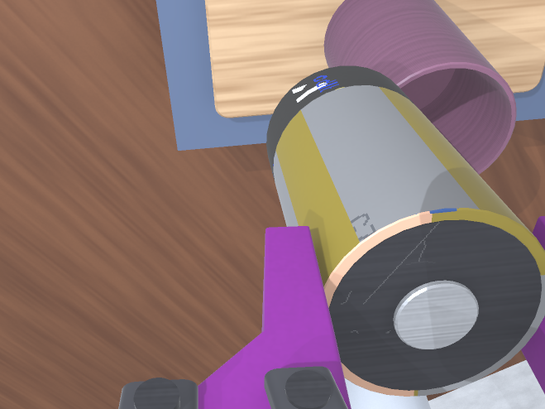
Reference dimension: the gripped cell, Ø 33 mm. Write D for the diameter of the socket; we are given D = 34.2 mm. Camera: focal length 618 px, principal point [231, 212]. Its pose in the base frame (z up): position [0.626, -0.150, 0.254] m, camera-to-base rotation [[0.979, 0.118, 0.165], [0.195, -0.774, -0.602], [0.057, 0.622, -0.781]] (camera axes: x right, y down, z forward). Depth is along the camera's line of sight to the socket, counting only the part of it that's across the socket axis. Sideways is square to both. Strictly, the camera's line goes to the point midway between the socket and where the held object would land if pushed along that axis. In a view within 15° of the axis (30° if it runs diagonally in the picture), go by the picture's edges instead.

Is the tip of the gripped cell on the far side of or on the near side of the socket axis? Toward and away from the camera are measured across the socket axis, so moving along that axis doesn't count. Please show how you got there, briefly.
Tip at [339, 137], socket at [439, 133]
Gap along the axis ≈ 9.2 mm
Pushed straight in, it lands at [332, 117]
Its miss has a component of 62.9 px to the near side
Scale that way ≈ 3.44 px/mm
Offset = 62.9 / 3.44 = 18.3 mm
Answer: Near side
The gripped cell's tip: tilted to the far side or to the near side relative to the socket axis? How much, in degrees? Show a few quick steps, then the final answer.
Tip at [339, 137]
50 mm back along its center line: [409, 267]
If it were straight, that would be at [399, 302]
The difference has a component of 26.8 px to the near side
At about 4.38 px/mm, that's 26.8 / 4.38 = 6.1 mm
Its rear end leans asin(6.1 / 50) = 7° that way, so its tip points to the far side
Answer: 7 degrees to the far side
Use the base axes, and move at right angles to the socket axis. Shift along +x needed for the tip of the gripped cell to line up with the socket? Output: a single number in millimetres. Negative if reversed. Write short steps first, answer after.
Move right ≈ 20.5 mm, along [0.75, 0.66, 0.00]
Move to the far side ≈ 18.3 mm, along [0.66, -0.75, 0.00]
x: 20.5 × 0.75 + 18.3 × 0.66 = 27.5 mm
Answer: 27.5
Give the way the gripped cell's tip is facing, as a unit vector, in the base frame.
[0.02, -0.14, -0.99]
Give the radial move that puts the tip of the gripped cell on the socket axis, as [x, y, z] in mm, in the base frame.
[27.5, 0.0, 0.0]
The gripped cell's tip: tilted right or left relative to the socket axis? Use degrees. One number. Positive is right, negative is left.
-5
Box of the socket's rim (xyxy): [369, 68, 511, 190]
